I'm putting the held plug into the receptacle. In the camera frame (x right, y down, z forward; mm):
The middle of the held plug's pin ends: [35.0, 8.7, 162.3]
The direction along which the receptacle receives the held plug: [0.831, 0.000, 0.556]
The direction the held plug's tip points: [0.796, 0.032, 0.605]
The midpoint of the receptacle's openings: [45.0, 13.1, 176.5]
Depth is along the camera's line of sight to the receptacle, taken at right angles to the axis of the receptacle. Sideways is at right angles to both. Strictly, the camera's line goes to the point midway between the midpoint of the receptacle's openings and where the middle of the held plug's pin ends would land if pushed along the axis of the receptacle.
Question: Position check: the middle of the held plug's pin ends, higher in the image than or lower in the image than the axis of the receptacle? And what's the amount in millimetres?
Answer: 4 mm higher
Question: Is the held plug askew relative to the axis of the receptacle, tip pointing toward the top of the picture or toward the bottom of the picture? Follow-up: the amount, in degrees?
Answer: 1.5° down
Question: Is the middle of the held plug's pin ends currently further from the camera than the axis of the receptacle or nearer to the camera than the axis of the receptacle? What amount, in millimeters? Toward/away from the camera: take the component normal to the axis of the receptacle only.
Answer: 7 mm nearer
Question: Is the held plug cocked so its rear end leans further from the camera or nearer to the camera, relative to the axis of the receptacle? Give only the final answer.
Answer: Nearer
